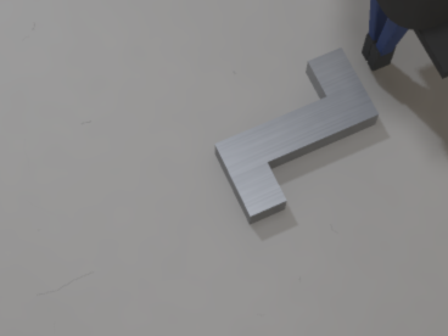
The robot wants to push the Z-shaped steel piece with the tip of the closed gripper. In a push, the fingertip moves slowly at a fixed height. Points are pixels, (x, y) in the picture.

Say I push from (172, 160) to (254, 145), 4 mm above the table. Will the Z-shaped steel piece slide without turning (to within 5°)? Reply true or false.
true
